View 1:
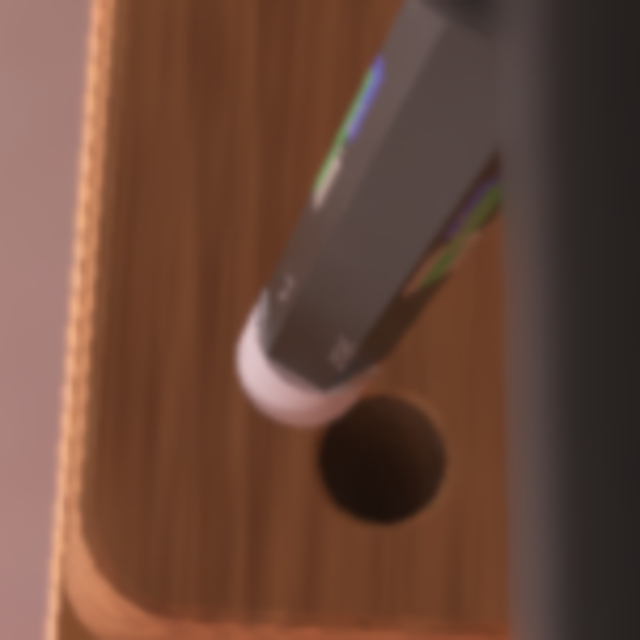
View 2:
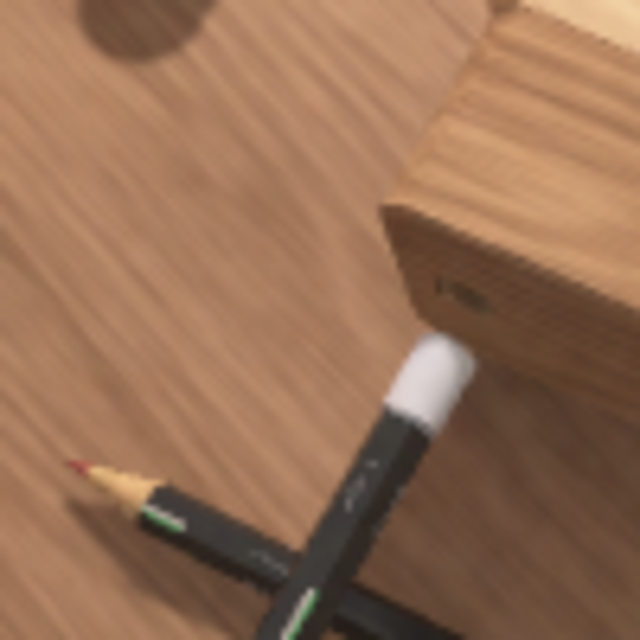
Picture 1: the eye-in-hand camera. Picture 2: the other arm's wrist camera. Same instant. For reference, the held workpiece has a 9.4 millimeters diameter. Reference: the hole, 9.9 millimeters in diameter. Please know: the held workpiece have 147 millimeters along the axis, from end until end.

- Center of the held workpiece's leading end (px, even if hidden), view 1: (301, 363)
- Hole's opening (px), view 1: (383, 458)
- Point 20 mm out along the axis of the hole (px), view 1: (423, 415)
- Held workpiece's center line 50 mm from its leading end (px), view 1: (401, 200)
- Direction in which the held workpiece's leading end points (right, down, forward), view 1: [-0.13, 0.33, 0.93]
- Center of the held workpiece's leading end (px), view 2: (451, 345)
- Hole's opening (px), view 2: (463, 297)
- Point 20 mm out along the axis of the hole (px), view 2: (402, 403)
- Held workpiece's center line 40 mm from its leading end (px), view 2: (324, 571)
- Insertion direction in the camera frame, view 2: [0.44, -0.87, 0.23]
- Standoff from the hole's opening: 10.7 mm
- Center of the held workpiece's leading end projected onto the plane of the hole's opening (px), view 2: (484, 287)
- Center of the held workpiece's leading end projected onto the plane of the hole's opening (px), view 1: (286, 388)
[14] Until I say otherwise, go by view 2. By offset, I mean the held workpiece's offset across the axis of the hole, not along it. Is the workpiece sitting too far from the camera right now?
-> No
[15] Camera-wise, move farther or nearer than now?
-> Farther
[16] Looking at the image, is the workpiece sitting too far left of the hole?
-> No
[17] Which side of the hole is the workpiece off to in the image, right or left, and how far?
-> Right, 2.1 mm
